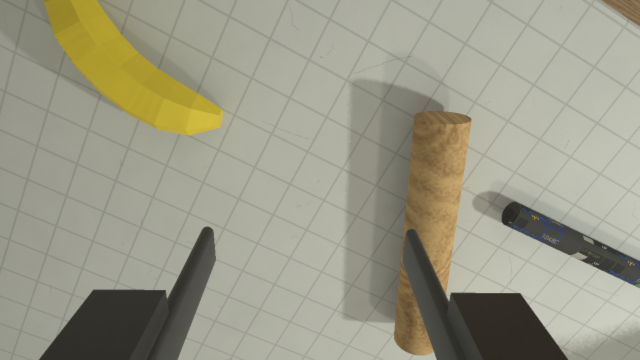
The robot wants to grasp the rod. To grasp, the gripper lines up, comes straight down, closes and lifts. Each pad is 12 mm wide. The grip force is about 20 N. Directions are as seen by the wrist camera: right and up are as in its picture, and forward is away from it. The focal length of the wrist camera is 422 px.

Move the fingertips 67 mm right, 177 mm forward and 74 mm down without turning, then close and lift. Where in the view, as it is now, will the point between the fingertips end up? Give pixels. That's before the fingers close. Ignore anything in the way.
(413, 313)

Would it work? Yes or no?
Yes

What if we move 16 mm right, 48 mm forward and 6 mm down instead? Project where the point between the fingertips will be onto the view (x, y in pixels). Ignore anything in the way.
(353, 241)

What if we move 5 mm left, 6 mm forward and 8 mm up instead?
(291, 214)
